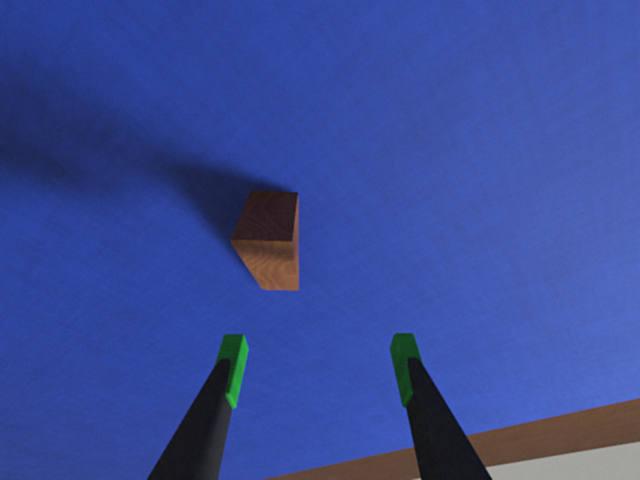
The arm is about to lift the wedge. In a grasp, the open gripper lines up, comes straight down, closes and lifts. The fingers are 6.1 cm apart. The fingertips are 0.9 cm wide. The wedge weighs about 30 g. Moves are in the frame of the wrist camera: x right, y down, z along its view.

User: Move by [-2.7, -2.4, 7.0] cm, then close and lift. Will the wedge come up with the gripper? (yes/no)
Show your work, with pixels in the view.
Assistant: Open fingertips: [235, 268] and [325, 267]
Their height above the table: 0.3 cm
Way in: clear.
The fingers overlap it by 1.5 cm from their tips.
Width at the pads: 2.6 cm
Once gripped, the pads press on it head-on.
Weight: about 30 g
Center of mass: [274, 247], 2.9 cm horizontally from the middle of where it's gripped
The pads can hold that.
Answer: yes

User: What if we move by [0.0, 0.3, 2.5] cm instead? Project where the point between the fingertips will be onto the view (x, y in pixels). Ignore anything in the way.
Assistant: [319, 328]

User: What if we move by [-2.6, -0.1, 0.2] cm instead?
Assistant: [259, 337]

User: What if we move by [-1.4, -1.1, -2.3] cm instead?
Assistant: [277, 335]

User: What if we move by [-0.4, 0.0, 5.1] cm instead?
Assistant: [312, 310]

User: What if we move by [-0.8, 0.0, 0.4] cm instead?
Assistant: [300, 338]

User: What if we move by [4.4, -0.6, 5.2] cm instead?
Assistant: [390, 300]

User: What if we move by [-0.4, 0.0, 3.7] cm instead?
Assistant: [311, 316]

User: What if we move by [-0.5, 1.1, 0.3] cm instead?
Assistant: [307, 364]
